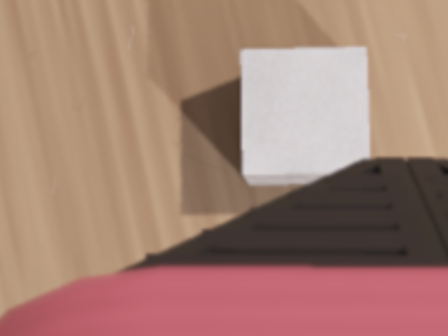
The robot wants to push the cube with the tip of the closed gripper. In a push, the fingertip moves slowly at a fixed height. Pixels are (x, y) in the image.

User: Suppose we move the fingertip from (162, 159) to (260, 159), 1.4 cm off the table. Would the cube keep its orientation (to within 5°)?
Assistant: No.
